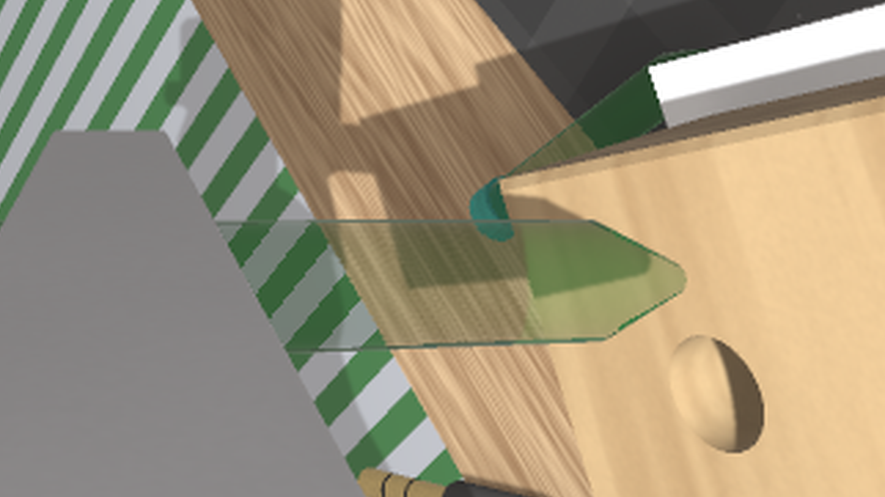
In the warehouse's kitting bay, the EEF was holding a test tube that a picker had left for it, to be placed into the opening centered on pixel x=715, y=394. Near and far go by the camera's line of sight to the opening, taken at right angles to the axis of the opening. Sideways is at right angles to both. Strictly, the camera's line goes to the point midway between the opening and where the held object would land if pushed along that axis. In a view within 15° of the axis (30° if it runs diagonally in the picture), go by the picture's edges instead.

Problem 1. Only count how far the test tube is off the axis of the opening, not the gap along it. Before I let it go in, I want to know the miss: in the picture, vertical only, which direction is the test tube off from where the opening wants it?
Up
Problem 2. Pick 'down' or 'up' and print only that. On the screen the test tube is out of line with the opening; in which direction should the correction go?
down
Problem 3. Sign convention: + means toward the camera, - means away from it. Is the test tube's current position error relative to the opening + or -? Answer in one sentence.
The error is +.
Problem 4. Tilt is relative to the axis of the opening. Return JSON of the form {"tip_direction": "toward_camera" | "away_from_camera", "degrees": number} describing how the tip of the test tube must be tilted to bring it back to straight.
{"tip_direction": "away_from_camera", "degrees": 3.3}
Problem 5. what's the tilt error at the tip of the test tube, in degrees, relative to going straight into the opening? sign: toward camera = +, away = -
+3.3°
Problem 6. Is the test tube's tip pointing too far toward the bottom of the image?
Yes
